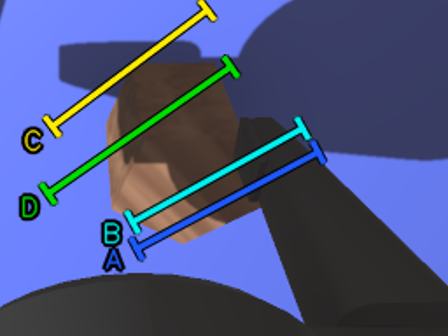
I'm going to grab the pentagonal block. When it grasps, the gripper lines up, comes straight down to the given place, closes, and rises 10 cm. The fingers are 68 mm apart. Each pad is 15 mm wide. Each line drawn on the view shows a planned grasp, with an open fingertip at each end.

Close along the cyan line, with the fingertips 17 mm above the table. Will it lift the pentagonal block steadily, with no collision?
Yes
